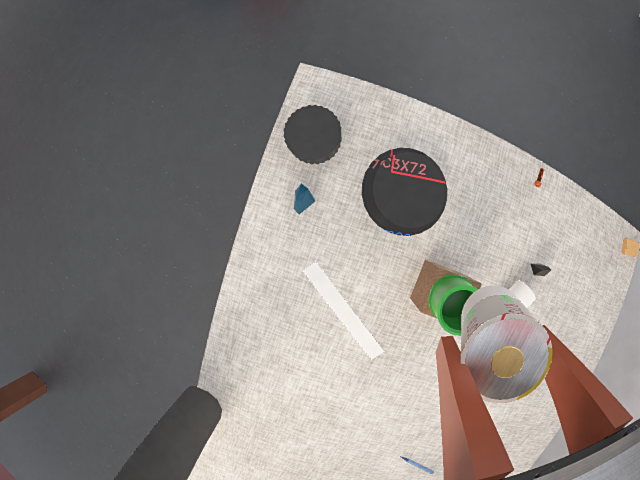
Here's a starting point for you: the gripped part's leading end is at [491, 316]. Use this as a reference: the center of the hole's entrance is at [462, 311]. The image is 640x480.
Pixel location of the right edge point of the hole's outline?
[482, 310]
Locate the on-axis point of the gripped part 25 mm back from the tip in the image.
[496, 330]
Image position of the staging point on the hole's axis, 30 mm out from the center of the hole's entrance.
[471, 321]
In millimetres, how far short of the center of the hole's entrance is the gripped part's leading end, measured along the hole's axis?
89 mm
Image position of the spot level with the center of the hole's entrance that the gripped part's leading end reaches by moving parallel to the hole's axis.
[457, 286]
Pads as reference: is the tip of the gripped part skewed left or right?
Right
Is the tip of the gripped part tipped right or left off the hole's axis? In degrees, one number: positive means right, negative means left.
12.5
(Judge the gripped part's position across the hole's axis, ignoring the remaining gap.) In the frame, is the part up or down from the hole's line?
It's up from the line in the frame.
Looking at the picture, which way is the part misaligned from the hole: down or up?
Up
